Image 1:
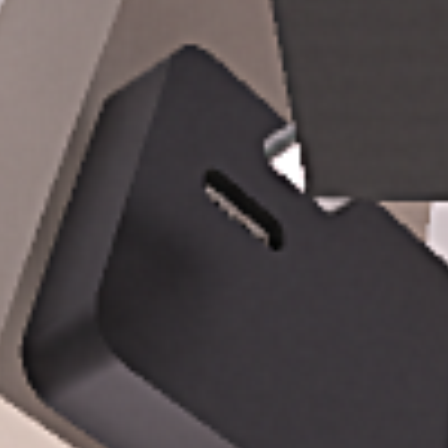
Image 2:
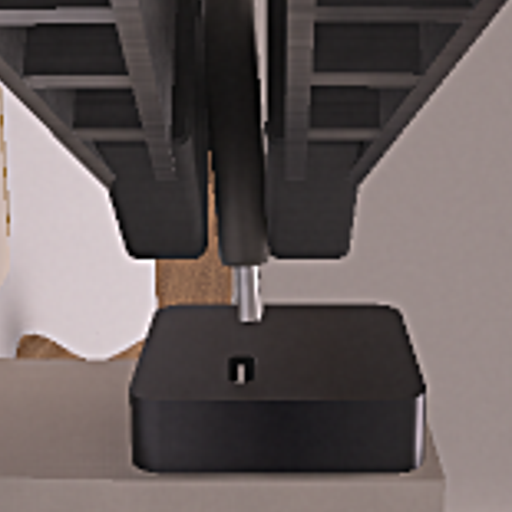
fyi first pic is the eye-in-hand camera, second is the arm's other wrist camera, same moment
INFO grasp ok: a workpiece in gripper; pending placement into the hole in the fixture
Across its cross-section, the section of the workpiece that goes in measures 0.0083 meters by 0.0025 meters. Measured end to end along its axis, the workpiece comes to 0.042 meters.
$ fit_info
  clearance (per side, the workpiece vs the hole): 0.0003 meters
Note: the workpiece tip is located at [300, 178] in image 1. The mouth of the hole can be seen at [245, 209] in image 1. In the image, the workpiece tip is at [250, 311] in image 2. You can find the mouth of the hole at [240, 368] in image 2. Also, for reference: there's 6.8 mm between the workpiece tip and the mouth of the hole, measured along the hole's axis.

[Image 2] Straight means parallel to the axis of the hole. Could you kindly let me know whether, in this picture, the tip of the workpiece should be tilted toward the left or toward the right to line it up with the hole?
The tip should be tilted toward the left.

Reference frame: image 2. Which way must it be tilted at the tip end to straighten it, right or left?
left

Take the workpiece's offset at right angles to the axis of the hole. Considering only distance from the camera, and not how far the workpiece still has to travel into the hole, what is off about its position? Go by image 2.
It is too close to the camera

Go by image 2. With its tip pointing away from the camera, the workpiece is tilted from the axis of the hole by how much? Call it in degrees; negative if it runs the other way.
1

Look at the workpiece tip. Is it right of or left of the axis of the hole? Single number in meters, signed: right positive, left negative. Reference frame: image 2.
0.001
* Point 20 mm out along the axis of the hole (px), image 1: [443, 95]
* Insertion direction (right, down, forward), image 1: [-0.81, 0.41, 0.42]
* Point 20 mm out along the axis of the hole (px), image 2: [239, 192]
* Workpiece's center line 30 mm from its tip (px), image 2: [230, 38]
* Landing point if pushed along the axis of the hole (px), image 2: [251, 370]
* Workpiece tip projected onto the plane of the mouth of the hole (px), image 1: [236, 215]

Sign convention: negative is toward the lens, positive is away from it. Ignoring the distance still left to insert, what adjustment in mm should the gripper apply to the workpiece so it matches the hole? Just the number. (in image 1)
1

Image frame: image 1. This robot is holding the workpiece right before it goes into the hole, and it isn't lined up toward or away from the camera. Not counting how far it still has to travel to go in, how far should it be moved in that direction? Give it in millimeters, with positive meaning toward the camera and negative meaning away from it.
-1 mm

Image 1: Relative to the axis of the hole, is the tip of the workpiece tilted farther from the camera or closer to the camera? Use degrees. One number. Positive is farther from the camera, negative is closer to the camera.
-3
